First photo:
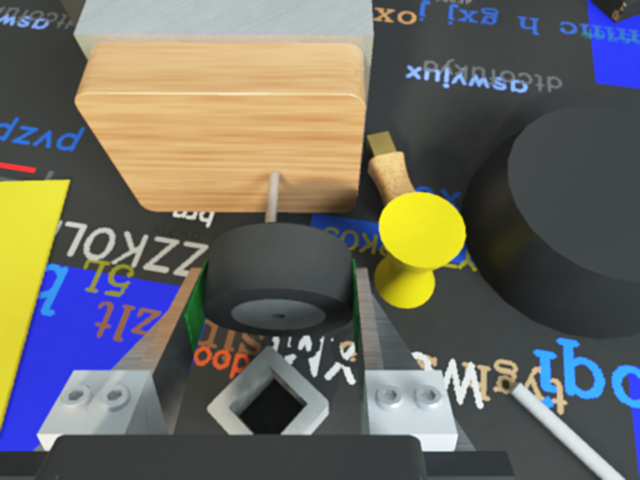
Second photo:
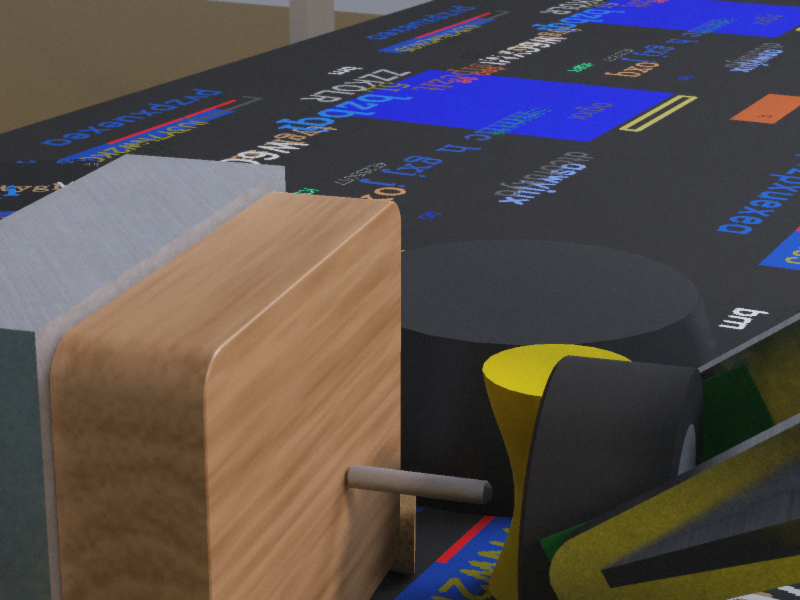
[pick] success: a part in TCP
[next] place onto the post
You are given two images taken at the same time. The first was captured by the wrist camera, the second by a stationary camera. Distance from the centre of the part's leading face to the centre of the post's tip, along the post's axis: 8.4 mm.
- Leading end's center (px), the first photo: (281, 255)
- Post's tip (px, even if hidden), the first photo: (270, 230)
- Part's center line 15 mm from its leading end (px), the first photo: (279, 297)
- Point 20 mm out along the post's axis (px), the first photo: (265, 284)
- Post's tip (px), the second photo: (491, 493)
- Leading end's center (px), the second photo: (548, 501)
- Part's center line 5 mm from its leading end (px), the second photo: (580, 505)
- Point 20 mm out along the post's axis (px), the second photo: (617, 508)
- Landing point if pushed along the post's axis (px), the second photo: (497, 495)
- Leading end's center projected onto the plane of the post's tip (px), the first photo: (283, 233)
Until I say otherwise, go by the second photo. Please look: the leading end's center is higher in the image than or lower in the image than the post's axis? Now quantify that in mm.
0.2 mm lower
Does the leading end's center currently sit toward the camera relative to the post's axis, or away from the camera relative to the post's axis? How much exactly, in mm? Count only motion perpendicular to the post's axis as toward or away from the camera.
4.8 mm away
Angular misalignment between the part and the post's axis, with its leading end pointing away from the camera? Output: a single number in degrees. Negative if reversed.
0
